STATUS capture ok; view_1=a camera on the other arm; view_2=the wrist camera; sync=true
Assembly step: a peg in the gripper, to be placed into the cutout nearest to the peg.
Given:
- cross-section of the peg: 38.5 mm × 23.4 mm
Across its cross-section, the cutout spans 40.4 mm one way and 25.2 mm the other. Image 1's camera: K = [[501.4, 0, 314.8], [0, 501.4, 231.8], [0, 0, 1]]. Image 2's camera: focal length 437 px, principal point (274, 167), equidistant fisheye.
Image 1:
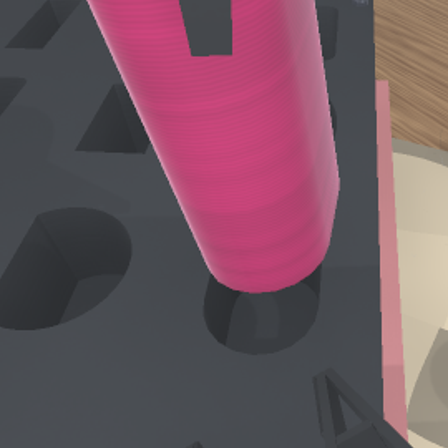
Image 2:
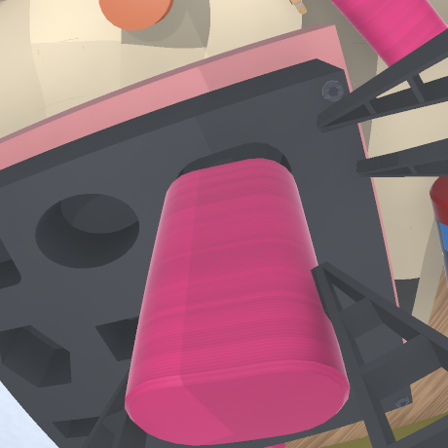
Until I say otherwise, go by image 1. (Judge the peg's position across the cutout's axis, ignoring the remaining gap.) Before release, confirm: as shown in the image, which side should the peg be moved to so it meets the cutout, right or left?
Left
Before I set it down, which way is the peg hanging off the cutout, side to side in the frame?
Right
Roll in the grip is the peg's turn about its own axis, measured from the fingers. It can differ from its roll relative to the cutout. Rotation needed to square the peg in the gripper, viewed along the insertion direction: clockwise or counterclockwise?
Counterclockwise
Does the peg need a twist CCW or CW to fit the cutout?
It needs a 5° twist CCW.
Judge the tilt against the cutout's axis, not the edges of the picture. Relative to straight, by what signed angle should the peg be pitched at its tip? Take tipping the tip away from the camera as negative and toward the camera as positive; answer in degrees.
-5°
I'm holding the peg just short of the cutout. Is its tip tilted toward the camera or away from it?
Toward the camera.
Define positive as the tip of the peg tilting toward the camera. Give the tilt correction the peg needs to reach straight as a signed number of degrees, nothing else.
-5
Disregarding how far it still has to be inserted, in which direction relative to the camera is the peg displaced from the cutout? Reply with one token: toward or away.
toward
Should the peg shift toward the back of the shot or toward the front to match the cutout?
Toward the back
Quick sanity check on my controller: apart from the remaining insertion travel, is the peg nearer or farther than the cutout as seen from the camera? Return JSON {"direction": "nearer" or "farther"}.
{"direction": "nearer"}
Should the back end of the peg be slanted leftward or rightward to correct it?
It should be slanted rightward.
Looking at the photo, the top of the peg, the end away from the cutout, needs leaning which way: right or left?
right
